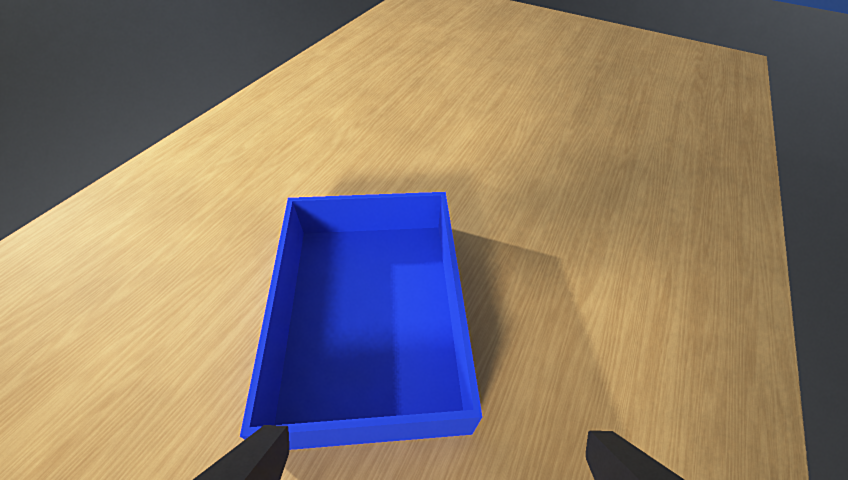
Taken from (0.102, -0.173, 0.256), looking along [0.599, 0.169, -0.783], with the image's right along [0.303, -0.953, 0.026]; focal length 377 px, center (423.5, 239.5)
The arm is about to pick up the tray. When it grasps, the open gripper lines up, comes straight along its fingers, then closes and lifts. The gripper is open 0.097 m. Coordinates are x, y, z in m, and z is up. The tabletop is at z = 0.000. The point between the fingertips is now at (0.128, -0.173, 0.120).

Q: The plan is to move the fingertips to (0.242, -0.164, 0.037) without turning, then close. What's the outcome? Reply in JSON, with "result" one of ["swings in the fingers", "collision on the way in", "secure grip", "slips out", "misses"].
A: {"result": "secure grip"}

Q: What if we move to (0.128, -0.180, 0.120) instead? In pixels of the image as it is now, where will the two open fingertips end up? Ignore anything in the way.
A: (307, 445) and (607, 449)

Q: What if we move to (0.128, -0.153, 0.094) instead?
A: (259, 434) and (509, 438)

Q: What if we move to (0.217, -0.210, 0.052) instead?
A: (452, 324) and (615, 327)

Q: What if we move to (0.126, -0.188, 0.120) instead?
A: (326, 463) and (634, 468)

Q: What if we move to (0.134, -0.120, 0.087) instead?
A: (204, 399) and (432, 403)

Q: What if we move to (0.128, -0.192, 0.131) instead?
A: (337, 452) and (665, 457)

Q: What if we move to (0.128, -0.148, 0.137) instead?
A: (198, 397) and (520, 403)
